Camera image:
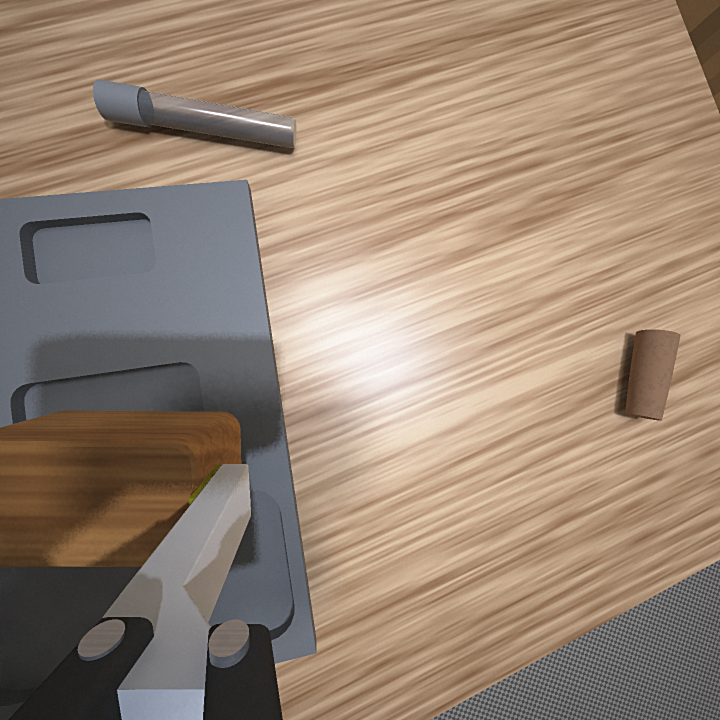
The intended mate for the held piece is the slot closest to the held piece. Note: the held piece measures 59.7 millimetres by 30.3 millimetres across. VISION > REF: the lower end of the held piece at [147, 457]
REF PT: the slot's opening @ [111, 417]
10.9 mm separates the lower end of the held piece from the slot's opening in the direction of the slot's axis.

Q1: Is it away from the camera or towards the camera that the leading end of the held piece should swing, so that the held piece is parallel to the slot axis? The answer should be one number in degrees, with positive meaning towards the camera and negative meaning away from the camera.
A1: -8
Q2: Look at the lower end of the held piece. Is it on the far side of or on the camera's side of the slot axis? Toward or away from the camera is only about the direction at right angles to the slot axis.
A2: camera's side
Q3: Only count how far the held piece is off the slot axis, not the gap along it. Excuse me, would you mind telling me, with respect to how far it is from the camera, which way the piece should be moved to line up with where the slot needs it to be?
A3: Farther from the camera
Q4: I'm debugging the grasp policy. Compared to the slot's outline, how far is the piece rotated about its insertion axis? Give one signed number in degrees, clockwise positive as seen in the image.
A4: 9°
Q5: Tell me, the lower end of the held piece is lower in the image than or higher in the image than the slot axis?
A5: lower
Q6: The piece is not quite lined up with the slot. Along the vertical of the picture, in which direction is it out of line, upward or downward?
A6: Downward
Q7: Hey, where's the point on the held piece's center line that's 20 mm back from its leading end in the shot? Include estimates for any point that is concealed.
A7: [100, 486]
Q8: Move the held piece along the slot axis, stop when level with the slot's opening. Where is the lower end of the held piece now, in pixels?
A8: [163, 449]
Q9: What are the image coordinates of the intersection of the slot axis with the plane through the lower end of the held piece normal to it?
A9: [90, 421]
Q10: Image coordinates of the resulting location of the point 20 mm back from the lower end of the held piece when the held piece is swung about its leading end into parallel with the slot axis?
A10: [109, 475]
